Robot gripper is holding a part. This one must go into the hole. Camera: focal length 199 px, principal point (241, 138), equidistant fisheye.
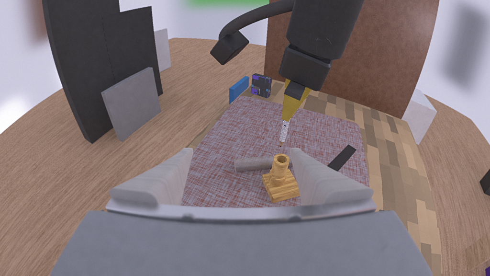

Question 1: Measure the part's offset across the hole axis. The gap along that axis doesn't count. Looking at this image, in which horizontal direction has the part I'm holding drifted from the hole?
To the left.
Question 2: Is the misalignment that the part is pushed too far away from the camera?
Yes
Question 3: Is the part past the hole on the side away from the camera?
Yes
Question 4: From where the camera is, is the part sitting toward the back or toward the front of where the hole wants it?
back
